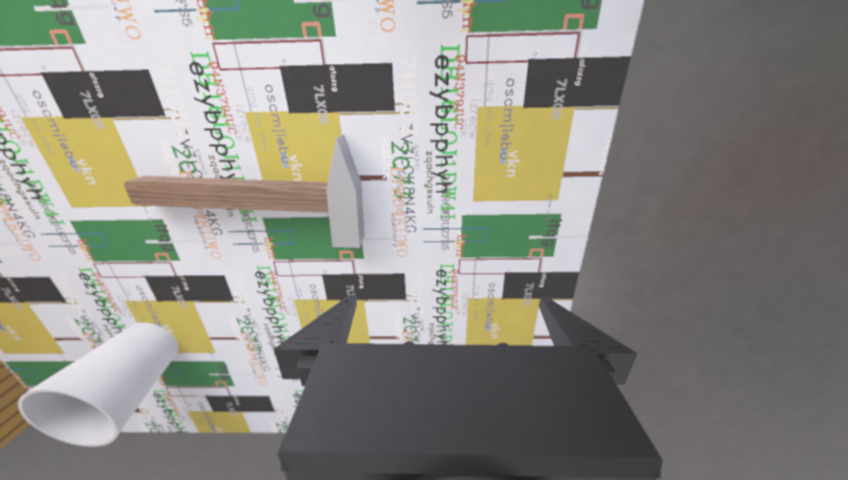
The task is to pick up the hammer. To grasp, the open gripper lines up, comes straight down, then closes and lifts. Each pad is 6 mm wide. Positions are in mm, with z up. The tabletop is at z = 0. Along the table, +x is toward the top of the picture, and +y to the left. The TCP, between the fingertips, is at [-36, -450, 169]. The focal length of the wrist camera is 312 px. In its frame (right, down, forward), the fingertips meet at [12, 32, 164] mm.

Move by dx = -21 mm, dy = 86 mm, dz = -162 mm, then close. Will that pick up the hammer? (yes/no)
yes
